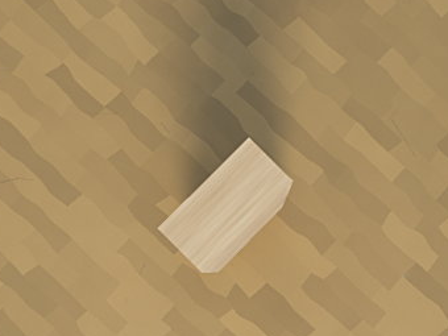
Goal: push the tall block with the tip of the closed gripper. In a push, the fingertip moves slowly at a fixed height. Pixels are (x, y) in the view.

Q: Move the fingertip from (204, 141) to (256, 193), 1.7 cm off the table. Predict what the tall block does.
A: It slides, and turns clockwise by about 40° (seen from above).
